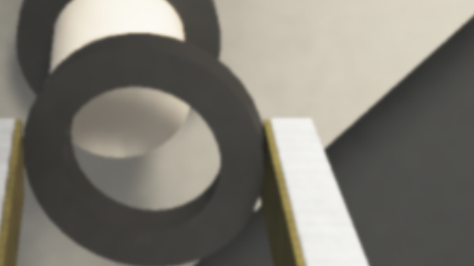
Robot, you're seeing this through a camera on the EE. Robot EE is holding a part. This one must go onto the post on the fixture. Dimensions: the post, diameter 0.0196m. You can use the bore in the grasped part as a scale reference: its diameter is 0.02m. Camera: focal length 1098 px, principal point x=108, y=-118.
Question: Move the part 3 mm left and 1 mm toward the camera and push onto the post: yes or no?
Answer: No. Swing the part's tail end 10 deg right and 6 deg away from the camera, pivoting on its leading end. Then make that move, and guide it straight on.
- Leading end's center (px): x=146, y=141
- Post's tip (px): x=119, y=97
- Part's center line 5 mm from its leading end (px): x=140, y=160
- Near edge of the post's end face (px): x=116, y=34
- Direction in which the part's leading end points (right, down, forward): [0.18, -0.26, 0.95]
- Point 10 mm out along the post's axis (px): x=120, y=139
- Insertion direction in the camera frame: [0.00, -0.36, 0.93]
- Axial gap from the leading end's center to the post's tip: 9 mm
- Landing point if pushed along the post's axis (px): x=144, y=104
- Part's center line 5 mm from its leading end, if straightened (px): x=148, y=164
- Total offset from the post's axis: 4 mm
